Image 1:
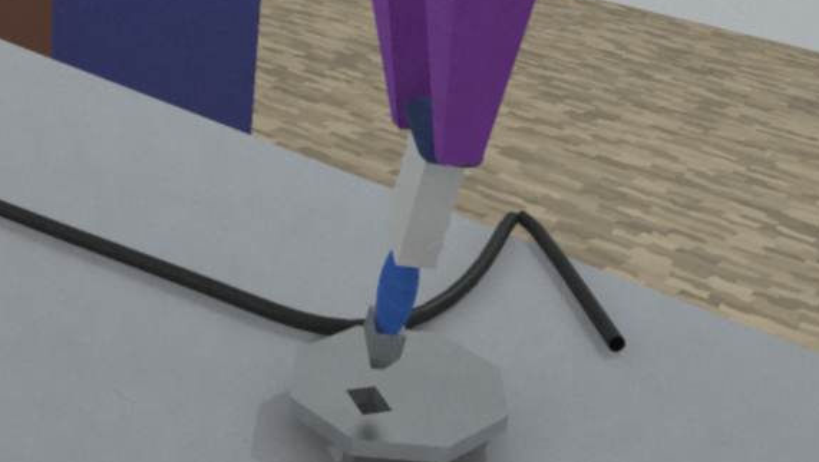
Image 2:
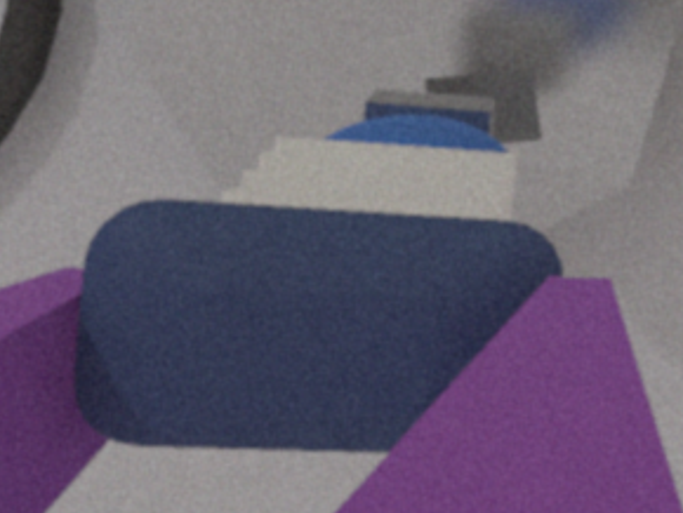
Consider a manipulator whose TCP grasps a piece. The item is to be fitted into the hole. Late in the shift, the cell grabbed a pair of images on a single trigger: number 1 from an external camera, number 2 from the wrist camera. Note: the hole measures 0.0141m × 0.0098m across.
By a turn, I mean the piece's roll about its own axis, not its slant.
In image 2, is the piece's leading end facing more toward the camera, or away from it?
Away

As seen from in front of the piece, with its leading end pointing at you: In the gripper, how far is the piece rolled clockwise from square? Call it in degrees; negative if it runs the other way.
-6.4

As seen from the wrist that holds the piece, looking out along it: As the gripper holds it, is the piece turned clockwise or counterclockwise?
Clockwise

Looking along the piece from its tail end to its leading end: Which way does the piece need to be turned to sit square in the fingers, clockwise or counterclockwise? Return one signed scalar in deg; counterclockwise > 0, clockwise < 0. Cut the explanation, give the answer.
6.4
